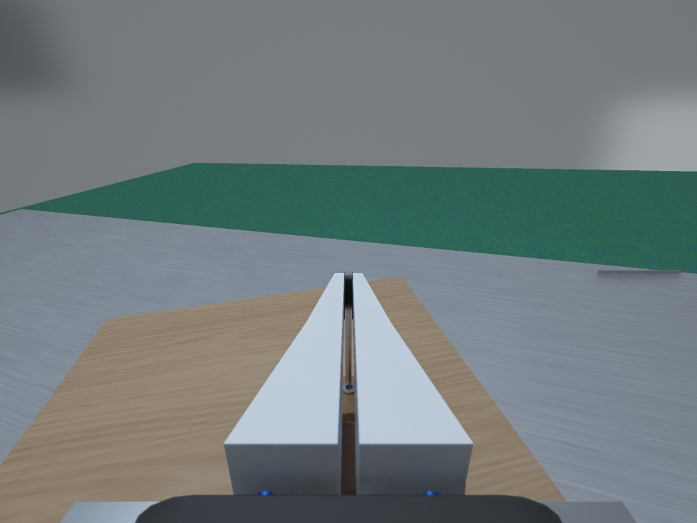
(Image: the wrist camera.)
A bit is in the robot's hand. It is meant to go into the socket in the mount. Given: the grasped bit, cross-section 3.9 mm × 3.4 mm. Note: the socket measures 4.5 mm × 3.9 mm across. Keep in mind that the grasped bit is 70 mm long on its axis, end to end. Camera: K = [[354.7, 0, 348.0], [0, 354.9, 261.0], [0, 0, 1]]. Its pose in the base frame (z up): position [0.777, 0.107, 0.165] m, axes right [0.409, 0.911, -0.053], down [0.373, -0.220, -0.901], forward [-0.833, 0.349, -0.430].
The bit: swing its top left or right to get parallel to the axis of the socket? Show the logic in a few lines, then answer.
Bottom at (348, 382)
50 mm back along its center line: (348, 307)
If it were straight, that would be at (343, 309)
The difference has a component of 5.3 px right
At about 1.93 px/mm, that's 5.3 / 1.93 = 2.7 mm
Its top leans asin(2.7 / 50) = 3° that way, so its bottom points left
Answer: left

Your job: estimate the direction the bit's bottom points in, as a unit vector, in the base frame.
[0.01, -0.06, -1.00]

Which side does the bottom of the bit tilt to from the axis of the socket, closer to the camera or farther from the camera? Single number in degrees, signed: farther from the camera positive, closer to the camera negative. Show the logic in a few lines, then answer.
Bottom at (348, 382)
50 mm back along its center line: (348, 307)
If it were straight, that would be at (343, 309)
The difference has a component of 1.8 px farther from the camera
At about 1.06 px/mm, that's 1.8 / 1.06 = 1.7 mm
Its top leans asin(1.7 / 50) = 2° that way, so its bottom points closer to the camera
Answer: -2

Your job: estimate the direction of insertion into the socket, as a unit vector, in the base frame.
[0.00, 0.00, -1.00]

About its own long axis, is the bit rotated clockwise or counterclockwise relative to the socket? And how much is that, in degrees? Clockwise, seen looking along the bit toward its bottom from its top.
Can't tell exactly from this view: somewhere between 23° clockwise and 23° counterclockwise. I'd look again from closer, or from another side.

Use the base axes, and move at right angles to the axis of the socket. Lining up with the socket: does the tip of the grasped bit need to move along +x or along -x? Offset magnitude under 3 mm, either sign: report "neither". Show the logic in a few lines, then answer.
Move right ≈ 0.1 mm, along [0.36, 0.93, 0.00]
Move farther from the camera ≈ -1.4 mm, along [-0.93, 0.36, 0.00]
x: 0.1 × 0.36 + -1.4 × -0.93 = 1.3 mm
Answer: neither

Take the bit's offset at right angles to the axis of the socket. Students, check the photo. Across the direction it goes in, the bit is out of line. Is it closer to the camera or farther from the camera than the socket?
Farther

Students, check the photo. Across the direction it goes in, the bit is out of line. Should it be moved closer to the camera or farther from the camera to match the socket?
Closer

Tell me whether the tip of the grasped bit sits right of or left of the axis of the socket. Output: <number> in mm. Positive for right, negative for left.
-0.1
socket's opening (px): (349, 386)
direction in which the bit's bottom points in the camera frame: [0.00, 0.92, 0.40]
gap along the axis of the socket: 1.7 mm
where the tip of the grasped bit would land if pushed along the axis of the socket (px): (348, 385)
